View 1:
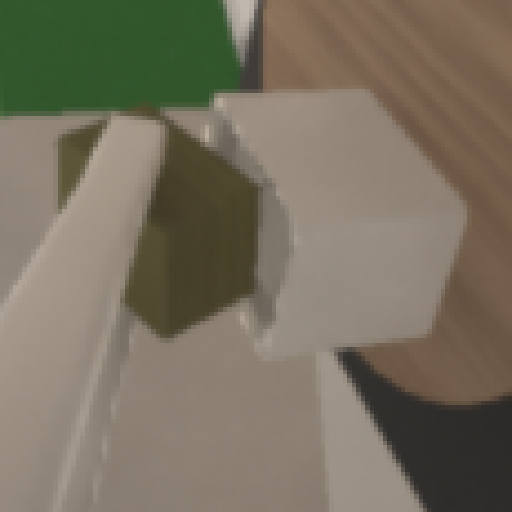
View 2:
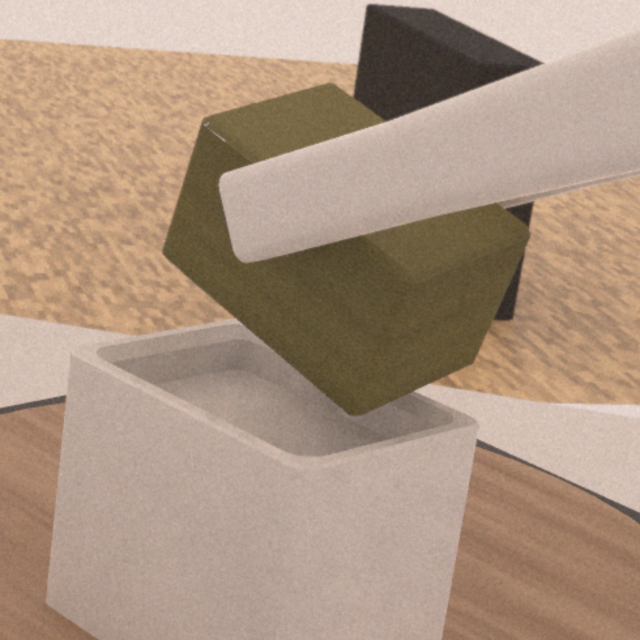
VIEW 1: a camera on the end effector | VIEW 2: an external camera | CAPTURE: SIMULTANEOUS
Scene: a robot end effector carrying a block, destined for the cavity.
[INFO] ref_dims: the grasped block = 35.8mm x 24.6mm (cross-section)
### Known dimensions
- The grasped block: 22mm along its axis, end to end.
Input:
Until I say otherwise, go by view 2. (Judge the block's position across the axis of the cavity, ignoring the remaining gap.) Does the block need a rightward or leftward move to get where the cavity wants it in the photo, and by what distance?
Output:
Leftward, 4.2 mm
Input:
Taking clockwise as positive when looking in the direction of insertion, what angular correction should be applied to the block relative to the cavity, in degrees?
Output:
5°
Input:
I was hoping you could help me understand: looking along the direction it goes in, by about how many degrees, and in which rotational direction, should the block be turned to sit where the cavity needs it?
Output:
5° clockwise
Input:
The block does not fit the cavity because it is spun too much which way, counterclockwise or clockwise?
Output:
counterclockwise
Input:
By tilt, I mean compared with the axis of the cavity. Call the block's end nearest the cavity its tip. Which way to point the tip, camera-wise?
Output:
Toward the camera.
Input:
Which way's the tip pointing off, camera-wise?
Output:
Away from the camera.
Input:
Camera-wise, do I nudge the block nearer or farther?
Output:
nearer
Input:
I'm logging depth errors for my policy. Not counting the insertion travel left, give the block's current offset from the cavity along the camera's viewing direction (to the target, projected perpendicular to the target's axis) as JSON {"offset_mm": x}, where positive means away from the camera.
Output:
{"offset_mm": 5.5}
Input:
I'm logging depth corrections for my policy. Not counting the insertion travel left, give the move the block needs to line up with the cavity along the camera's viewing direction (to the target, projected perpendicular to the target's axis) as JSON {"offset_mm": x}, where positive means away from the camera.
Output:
{"offset_mm": -5.5}
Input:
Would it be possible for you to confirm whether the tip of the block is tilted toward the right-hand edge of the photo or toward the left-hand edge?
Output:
It is tilted toward the left-hand edge.
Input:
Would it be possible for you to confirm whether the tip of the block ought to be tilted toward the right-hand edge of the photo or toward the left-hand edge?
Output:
It ought to be tilted toward the right-hand edge.
